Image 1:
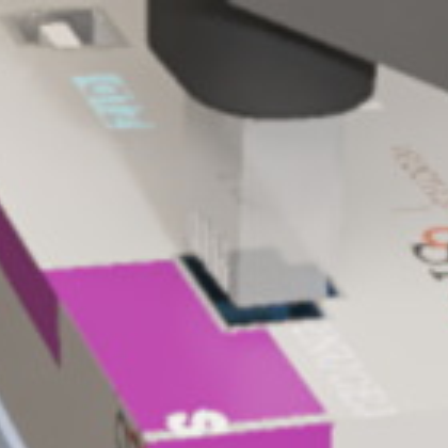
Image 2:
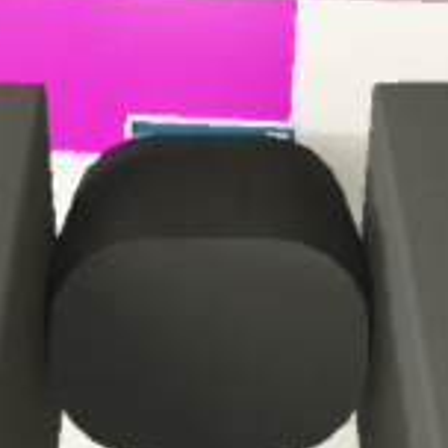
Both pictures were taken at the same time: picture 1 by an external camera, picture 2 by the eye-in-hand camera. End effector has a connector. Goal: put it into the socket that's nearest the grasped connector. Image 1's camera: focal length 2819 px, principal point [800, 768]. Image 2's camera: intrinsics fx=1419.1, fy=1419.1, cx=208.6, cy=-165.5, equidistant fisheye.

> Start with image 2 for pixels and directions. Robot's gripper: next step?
Turn the connector 3 deg clockwise, as seen from its tail end. Then push it straight in.
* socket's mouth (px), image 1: [251, 286]
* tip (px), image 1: [252, 269]
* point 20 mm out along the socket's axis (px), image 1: [256, 20]
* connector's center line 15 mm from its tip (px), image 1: [260, 72]
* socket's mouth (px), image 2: [211, 171]
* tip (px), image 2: [209, 176]
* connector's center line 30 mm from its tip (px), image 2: [209, 311]
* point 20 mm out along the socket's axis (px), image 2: [218, 245]
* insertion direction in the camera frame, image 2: [-0.02, 0.00, 1.00]
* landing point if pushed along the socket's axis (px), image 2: [208, 171]
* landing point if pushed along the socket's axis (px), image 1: [252, 288]
